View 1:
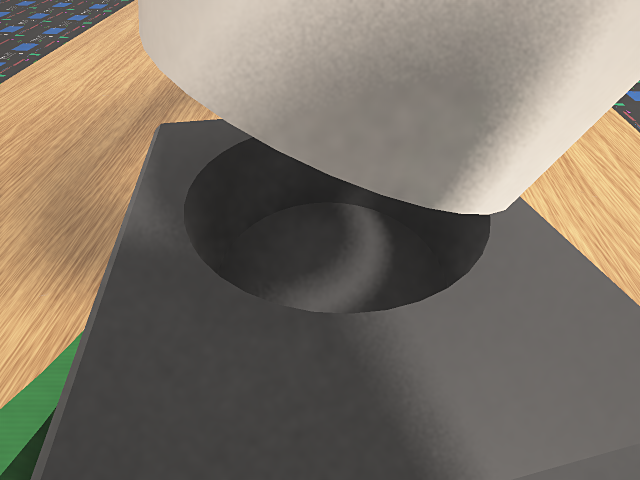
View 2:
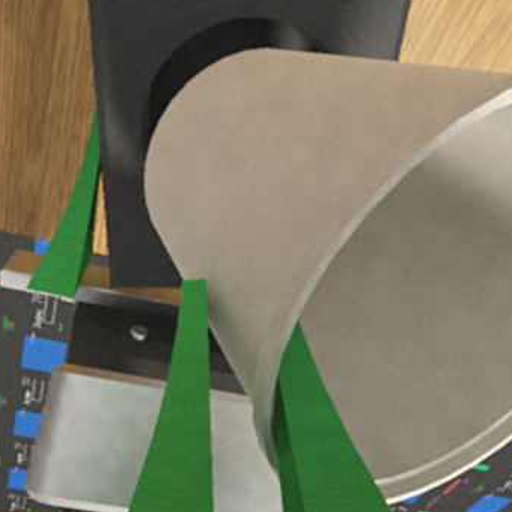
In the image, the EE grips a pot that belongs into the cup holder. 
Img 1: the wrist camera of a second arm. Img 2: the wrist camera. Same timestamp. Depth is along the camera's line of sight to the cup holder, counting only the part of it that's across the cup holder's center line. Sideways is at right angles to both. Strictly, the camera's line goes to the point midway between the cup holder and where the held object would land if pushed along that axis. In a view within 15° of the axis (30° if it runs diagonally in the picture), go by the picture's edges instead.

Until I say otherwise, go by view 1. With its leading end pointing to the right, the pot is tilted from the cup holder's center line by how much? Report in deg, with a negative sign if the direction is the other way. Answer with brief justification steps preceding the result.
Leading end at [347, 97]
10 mm back along its center line: [384, 10]
If it were straight, that would be at [354, 4]
The difference has a component of 31.3 px to the right
At about 9.0 px/mm, that's 31.3 / 9.0 = 3.5 mm
Its back end leans asin(3.5 / 10) = 20° that way, so its leading end points to the left
So: -20
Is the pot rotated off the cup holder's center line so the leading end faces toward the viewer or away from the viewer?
toward
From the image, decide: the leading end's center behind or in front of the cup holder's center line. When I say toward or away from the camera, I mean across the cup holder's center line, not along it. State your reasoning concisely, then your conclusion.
View 1: leading end at [347, 97], cup holder at [335, 187]
View 2: leading end at [254, 172], cup holder at [247, 136]
Let g be the gap along the axis, d the offset away from view 1's camera, and s the offset to the right in view 1
s ≈ 1.0 mm
In view 1 it looks 11.8 mm out along the axis: 0.82 g + 0.57 d - 0.01 s = 11.8
In view 2 it looks 7.3 mm out along the axis: 0.29 g - 0.75 d + 0.6 s = 7.3
Solving: g = 16.2 mm, d = -2.7 mm
So: in front
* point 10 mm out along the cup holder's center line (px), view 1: [338, 133]
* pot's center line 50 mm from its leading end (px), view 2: [439, 301]
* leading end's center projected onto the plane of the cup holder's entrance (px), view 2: [247, 148]
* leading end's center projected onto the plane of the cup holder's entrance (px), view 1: [340, 197]
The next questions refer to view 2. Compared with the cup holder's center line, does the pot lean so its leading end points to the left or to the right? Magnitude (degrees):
left, 20 degrees
